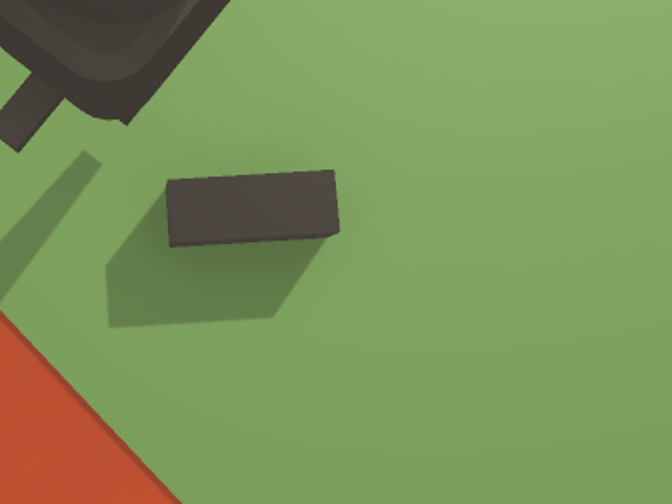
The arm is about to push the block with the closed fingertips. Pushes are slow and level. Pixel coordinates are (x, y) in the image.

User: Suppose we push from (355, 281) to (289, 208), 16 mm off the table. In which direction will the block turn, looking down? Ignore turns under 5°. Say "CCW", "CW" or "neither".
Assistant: CCW
